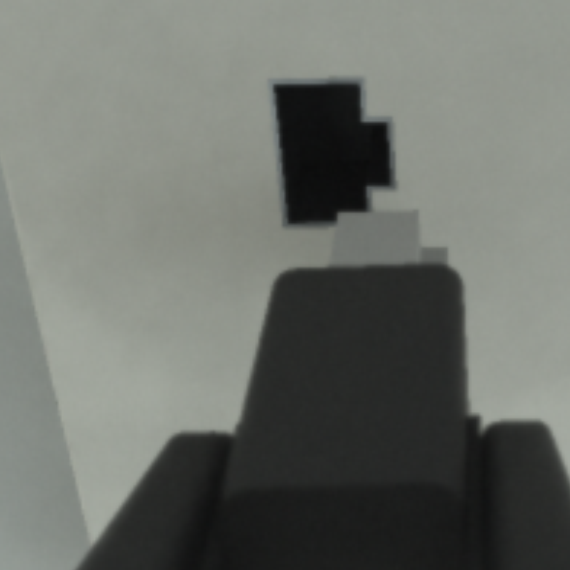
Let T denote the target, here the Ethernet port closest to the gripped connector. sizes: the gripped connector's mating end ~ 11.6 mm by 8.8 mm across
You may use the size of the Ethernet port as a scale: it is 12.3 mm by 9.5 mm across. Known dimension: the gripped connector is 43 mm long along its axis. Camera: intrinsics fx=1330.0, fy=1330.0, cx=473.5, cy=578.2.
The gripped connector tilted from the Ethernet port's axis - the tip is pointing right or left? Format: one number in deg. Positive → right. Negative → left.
1
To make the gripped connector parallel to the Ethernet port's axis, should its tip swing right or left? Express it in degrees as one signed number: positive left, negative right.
1
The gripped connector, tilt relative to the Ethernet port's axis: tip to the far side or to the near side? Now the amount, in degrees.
near side, 1°
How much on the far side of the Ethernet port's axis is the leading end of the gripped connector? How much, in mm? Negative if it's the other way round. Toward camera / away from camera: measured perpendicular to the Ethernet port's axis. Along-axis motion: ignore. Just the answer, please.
5.9
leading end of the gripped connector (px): (384, 275)
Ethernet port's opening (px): (322, 155)
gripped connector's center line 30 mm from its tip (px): (364, 474)
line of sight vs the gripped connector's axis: 26°
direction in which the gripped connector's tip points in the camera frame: [-0.01, -0.62, 0.78]
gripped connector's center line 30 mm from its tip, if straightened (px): (372, 470)
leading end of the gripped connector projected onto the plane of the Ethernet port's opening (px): (386, 229)
